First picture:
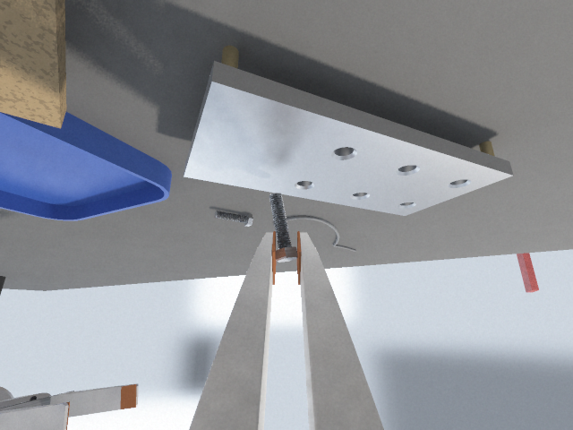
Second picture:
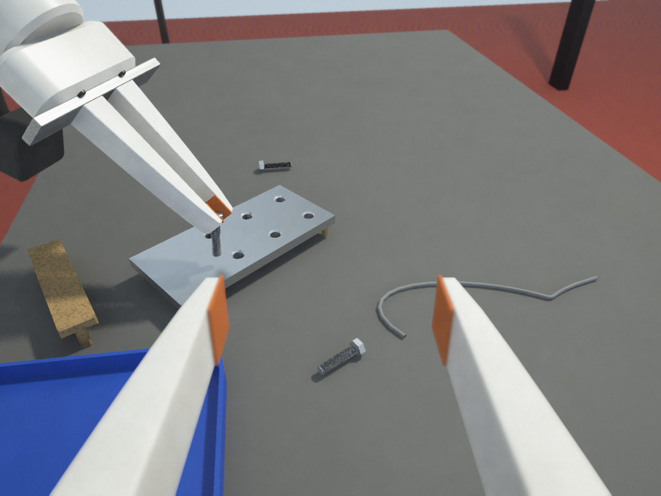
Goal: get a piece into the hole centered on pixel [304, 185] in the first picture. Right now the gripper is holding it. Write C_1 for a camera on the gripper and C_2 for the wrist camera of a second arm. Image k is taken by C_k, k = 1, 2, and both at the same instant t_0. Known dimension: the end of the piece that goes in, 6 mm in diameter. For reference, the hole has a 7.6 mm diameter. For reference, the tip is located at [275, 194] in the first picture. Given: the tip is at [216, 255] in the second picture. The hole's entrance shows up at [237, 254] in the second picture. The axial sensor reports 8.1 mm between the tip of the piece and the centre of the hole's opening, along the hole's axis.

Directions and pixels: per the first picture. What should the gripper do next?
Tilt the piece's back end 10° left, pivoting on its tip. Shift the piece 13.8 mm right and 7.4 mm away from the camera. Then guide it straight in.
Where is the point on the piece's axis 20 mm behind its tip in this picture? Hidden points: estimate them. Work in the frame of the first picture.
[283, 236]
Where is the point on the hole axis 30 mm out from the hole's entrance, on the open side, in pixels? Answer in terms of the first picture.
[305, 245]
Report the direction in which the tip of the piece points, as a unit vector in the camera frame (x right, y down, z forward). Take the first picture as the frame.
[-0.18, -0.93, 0.31]
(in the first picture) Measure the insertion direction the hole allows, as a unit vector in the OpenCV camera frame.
[0.00, -0.95, 0.32]
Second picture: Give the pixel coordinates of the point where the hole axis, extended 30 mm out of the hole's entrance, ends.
[232, 218]
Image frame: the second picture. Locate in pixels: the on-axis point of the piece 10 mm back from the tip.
[216, 241]
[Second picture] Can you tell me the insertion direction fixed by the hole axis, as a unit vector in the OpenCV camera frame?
[0.00, 0.79, 0.62]
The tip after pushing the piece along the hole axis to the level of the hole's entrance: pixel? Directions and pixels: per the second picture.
[218, 264]
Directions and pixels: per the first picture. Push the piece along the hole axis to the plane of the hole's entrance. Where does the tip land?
[275, 178]
